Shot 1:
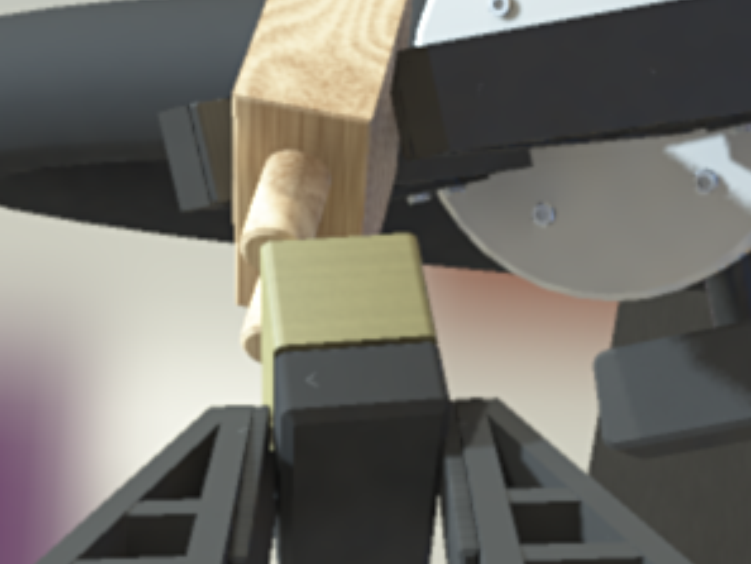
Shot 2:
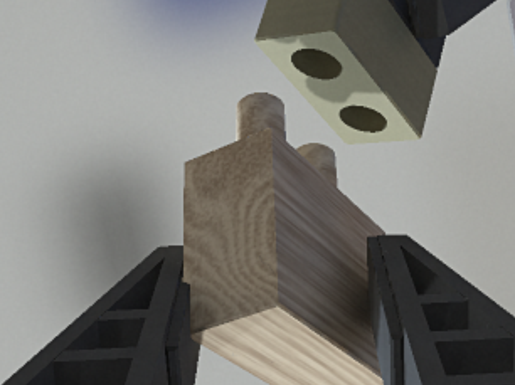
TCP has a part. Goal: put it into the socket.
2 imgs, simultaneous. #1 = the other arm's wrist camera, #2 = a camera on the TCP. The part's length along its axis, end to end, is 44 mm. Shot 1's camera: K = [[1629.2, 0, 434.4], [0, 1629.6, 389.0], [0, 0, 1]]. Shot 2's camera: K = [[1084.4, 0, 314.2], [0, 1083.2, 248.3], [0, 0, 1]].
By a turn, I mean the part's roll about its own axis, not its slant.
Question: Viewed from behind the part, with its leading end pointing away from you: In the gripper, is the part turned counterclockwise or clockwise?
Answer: counterclockwise
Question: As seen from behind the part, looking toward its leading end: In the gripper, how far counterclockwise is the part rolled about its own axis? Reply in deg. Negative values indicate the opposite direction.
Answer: 30.0
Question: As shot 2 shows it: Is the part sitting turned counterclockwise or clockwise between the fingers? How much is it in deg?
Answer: counterclockwise, 30.0 deg
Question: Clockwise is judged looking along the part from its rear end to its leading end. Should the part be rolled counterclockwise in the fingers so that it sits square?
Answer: no
